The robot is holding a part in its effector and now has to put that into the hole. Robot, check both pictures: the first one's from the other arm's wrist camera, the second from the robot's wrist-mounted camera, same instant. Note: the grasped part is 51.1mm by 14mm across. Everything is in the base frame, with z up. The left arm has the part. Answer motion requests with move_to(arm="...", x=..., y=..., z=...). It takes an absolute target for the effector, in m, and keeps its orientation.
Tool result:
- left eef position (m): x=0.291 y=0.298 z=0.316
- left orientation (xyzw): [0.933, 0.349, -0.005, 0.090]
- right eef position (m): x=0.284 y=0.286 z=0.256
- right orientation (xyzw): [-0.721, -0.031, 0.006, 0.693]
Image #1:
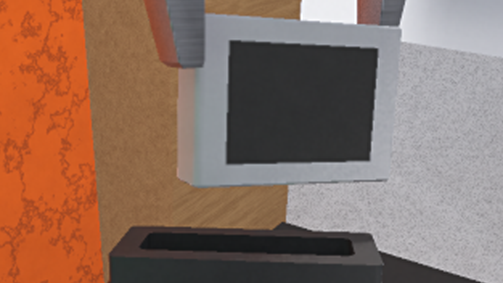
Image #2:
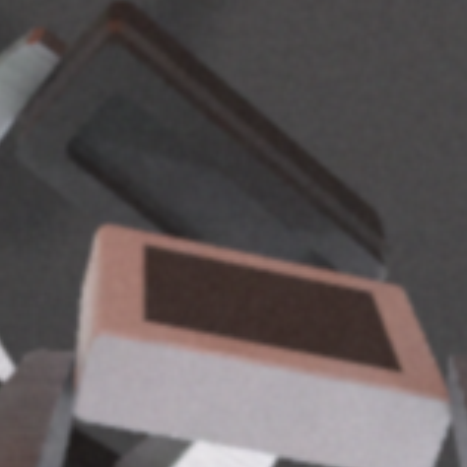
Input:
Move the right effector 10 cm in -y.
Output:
move_to(arm="right", x=0.284, y=0.186, z=0.256)
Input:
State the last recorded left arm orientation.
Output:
[0.933, 0.349, -0.005, 0.090]
